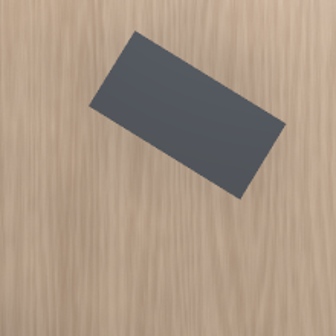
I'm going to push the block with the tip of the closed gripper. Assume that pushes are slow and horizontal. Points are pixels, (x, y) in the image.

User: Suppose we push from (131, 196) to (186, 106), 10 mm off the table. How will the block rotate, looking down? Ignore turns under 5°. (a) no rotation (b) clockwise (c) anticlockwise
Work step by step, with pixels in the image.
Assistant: In the image, it goes mostly up.
The center of mass is at (184, 112).
The push's line passes through the center of mass.
Pushing up, through the center of mass, slides it with almost no turn.
Answer: a
